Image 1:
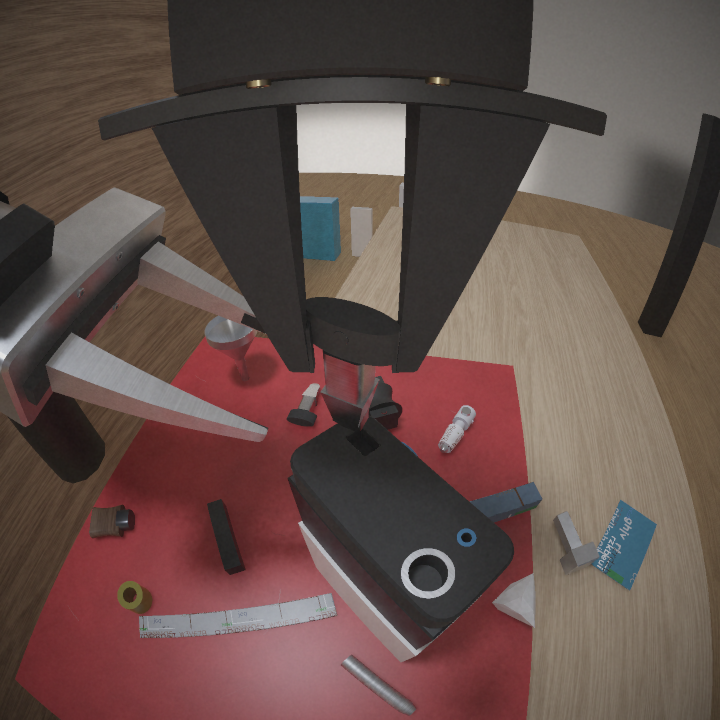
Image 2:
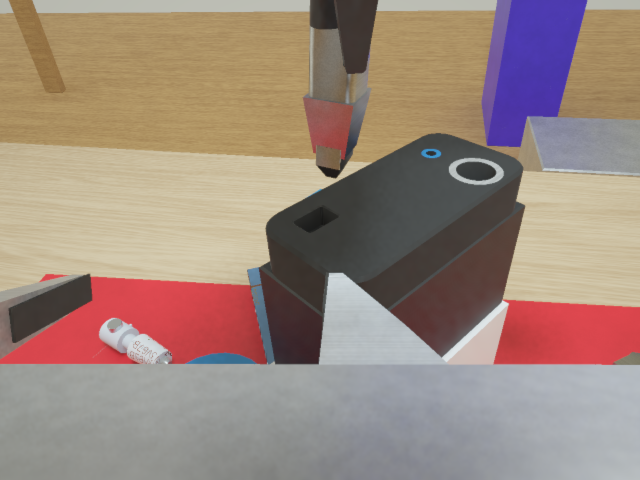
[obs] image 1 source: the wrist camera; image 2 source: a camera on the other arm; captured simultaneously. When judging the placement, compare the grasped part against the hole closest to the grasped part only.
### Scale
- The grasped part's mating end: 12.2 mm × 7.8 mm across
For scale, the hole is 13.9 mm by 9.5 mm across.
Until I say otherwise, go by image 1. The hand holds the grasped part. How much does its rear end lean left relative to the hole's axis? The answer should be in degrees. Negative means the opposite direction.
-2
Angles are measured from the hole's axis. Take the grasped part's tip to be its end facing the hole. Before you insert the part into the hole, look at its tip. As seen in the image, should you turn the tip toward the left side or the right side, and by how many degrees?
The right side, 2 degrees
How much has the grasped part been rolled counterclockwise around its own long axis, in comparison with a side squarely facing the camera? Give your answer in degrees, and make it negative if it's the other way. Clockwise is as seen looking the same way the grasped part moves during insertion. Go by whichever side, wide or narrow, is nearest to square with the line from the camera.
-27
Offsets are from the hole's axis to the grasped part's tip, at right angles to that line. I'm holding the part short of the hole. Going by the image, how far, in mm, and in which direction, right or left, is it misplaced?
5.2 mm, left
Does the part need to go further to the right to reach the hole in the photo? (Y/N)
Y
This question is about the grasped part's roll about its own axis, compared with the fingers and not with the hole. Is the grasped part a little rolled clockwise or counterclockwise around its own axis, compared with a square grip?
clockwise
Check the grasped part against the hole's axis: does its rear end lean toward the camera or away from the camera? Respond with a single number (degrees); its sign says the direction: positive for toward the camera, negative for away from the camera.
+5
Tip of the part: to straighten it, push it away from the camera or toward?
Toward
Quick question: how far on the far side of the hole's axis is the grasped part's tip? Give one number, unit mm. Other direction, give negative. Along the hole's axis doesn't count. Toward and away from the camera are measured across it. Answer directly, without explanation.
-6.5
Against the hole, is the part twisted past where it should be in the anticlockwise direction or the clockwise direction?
anticlockwise
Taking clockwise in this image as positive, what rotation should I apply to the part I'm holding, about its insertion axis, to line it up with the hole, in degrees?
+25°
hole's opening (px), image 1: [363, 441]
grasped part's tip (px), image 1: [350, 425]
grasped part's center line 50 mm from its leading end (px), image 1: [350, 336]
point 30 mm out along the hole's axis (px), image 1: [362, 397]
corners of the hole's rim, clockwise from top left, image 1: [345, 437], [361, 427], [380, 445], [364, 456]
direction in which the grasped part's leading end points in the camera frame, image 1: [-0.02, 0.69, 0.72]
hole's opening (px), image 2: [315, 218]
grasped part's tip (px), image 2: [333, 174]
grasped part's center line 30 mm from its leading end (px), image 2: [338, 78]
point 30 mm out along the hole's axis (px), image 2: [310, 139]
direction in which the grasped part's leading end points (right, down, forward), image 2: [-0.03, 0.81, 0.58]
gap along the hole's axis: 19.9 mm
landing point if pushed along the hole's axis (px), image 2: [336, 225]
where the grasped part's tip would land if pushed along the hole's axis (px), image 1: [352, 453]
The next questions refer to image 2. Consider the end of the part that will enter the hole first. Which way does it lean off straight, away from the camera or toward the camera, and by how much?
Toward the camera, 2°
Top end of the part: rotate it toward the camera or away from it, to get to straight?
Toward
